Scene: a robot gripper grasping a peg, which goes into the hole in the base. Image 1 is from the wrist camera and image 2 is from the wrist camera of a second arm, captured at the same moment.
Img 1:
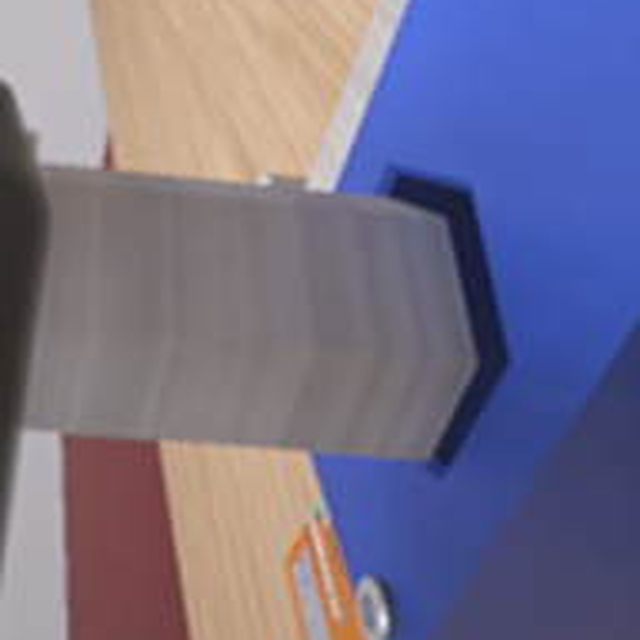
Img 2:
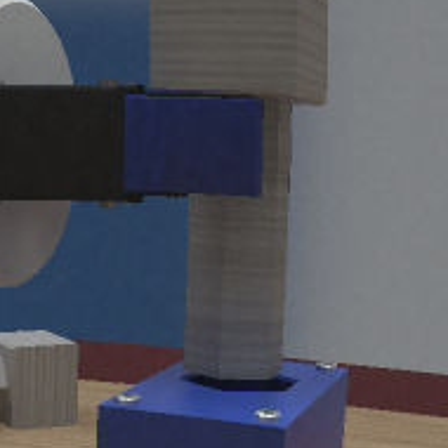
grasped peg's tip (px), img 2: (232, 371)
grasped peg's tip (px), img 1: (401, 317)
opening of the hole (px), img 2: (240, 379)
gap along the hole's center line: 0.0020 m
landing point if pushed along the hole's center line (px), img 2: (232, 378)
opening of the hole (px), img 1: (411, 305)
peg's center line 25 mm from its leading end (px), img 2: (236, 278)
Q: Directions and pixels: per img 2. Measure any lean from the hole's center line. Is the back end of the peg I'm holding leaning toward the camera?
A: No.
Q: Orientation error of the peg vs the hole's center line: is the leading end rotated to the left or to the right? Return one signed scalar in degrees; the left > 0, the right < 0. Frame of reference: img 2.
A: 0
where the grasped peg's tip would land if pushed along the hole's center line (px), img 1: (419, 319)
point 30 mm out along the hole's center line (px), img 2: (244, 267)
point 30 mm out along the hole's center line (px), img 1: (142, 272)
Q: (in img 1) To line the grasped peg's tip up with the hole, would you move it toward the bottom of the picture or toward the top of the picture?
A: up
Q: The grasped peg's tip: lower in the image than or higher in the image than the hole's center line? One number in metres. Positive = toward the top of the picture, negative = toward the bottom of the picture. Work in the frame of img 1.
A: -0.0013
